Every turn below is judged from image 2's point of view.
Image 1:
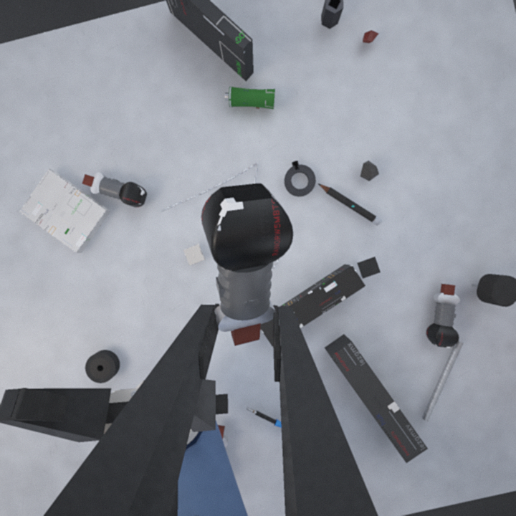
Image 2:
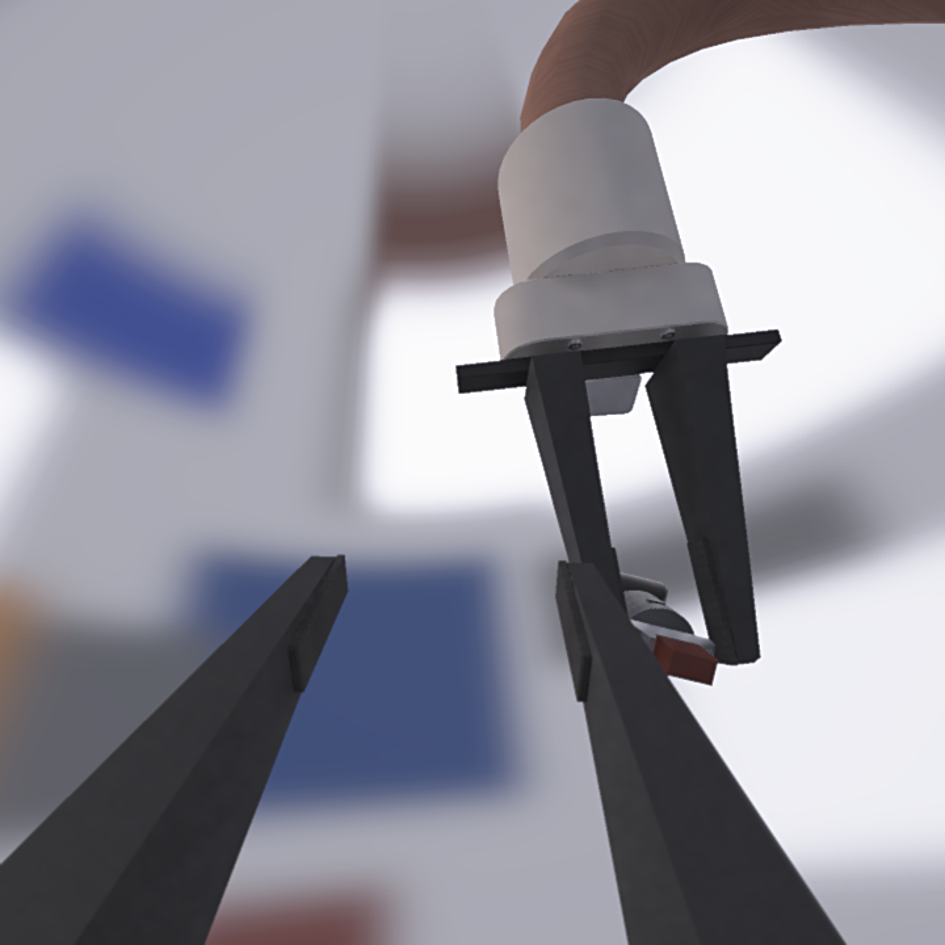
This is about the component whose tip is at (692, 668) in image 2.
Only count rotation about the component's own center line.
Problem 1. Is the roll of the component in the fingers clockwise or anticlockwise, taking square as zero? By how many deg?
clockwise, 20 degrees

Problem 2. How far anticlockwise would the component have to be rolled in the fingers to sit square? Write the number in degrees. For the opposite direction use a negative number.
+20
